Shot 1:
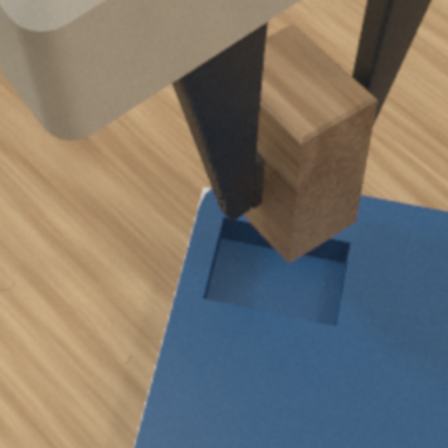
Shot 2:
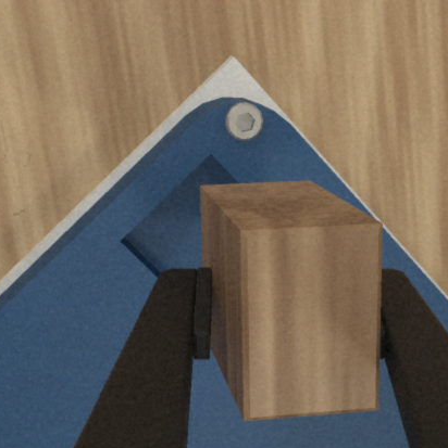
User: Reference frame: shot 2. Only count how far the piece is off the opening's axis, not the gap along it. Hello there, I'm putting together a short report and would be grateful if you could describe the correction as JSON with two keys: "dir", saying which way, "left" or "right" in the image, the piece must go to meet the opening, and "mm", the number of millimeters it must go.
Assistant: {"dir": "left", "mm": 2.6}
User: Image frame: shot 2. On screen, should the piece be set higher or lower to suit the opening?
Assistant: lower
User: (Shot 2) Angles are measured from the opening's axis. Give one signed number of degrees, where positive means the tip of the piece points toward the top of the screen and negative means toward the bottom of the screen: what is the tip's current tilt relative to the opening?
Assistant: -2
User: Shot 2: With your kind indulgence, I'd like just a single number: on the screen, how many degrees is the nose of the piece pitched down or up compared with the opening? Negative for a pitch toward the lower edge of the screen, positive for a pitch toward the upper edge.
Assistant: -2°
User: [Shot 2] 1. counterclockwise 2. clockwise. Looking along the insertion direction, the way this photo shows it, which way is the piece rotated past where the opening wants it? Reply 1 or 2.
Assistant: 2
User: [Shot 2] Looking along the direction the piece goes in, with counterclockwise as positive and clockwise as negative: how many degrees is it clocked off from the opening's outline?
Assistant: -42°
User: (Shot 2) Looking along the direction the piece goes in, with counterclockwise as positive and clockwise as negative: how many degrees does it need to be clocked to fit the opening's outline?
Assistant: 42°
